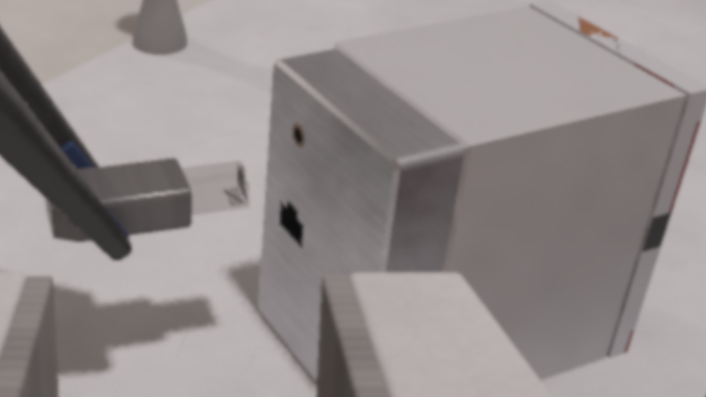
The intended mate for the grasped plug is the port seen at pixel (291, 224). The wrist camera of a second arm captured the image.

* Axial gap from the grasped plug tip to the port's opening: 11 mm
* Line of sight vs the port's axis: 65 degrees
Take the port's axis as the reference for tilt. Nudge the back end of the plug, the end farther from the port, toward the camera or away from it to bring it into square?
Toward the camera
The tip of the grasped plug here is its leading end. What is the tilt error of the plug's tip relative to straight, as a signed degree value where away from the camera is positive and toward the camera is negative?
-9°
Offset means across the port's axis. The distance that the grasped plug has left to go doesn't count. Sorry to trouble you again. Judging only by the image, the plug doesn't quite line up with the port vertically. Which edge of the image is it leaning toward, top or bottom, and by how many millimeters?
Top, 13 mm
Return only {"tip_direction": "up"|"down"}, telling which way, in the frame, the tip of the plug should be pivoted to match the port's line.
{"tip_direction": "up"}
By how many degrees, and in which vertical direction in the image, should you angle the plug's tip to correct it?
6° up
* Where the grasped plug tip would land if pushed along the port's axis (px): [281, 175]
